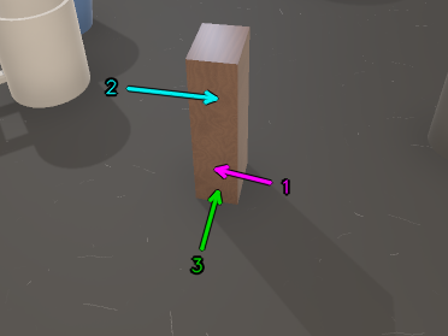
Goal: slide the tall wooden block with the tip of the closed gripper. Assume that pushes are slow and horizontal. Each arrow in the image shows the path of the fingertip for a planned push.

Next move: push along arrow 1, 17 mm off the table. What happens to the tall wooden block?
It slides, and turns clockwise by about 30° (seen from above).
